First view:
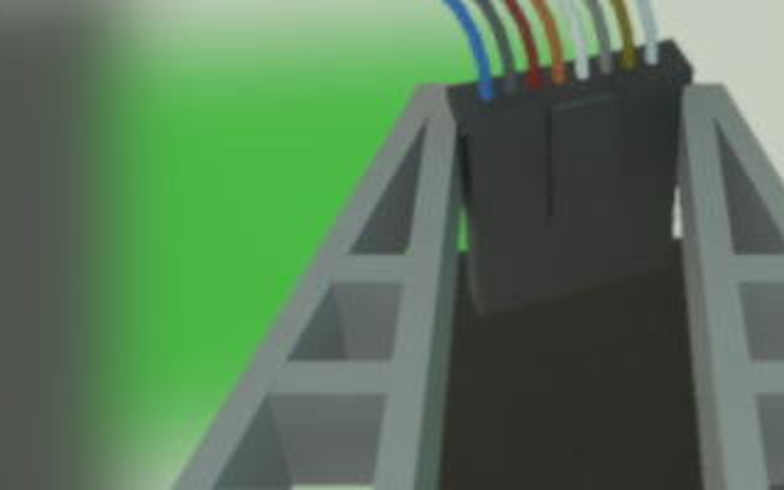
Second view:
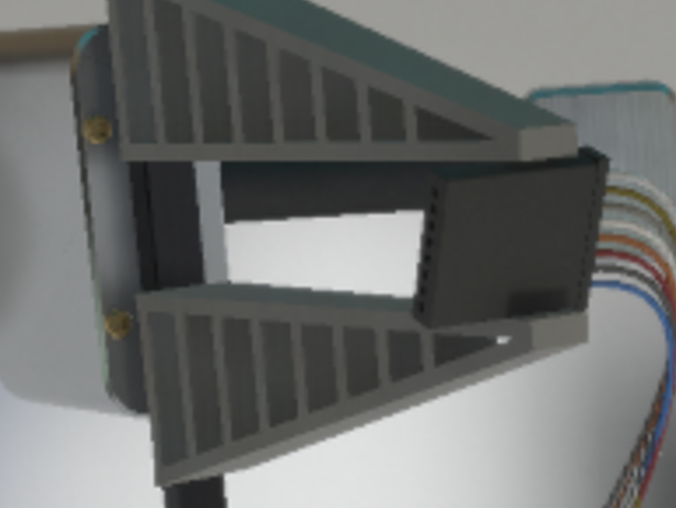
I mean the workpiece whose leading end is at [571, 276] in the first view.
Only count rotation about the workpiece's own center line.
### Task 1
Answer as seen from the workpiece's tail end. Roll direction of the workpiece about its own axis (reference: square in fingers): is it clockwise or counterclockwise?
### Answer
Counterclockwise

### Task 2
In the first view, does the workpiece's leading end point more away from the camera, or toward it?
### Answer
Away
